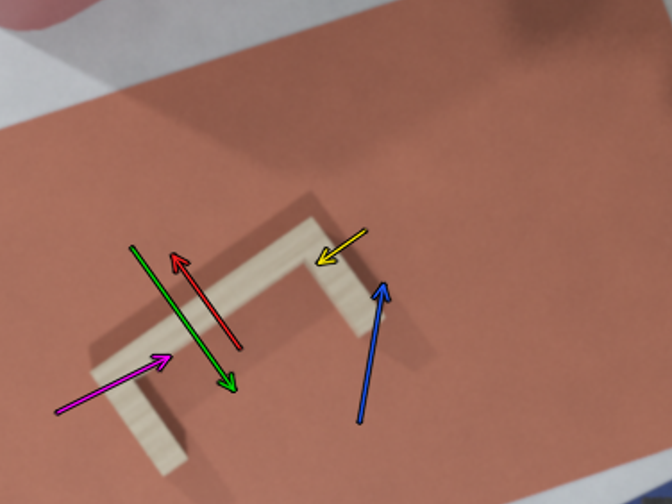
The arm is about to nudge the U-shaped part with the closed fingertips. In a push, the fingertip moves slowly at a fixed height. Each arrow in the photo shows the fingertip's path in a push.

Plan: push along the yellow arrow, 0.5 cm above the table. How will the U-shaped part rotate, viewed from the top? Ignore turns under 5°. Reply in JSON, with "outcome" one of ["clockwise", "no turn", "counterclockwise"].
{"outcome": "no turn"}
